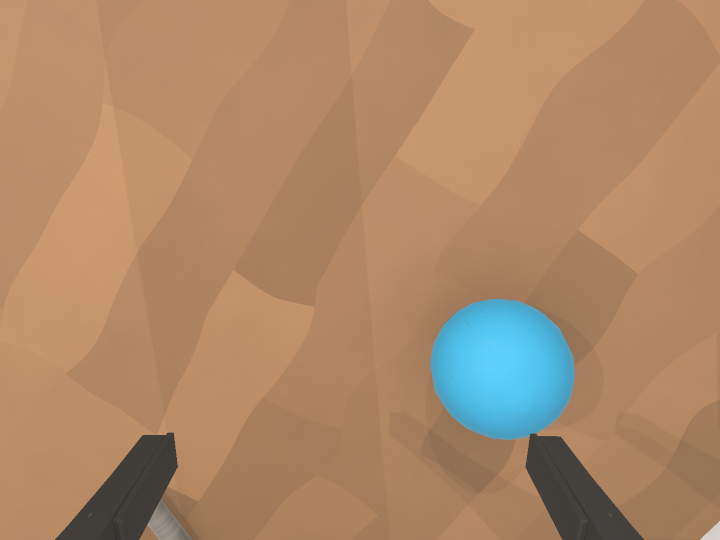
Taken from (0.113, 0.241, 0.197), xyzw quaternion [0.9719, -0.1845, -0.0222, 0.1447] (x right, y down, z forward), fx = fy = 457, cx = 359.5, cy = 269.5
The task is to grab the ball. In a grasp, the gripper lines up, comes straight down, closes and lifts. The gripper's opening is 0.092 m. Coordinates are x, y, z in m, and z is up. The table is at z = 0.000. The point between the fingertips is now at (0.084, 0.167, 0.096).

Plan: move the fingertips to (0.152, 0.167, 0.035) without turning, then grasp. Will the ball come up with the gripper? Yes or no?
No

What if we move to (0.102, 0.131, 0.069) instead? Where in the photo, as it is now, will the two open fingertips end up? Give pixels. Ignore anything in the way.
(308, 464) and (581, 465)

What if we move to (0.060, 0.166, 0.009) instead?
(202, 338) and (407, 339)

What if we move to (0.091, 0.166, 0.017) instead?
(263, 323) and (477, 324)

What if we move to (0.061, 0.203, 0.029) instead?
(145, 279) and (383, 281)

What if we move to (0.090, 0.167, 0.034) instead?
(251, 337) and (486, 339)
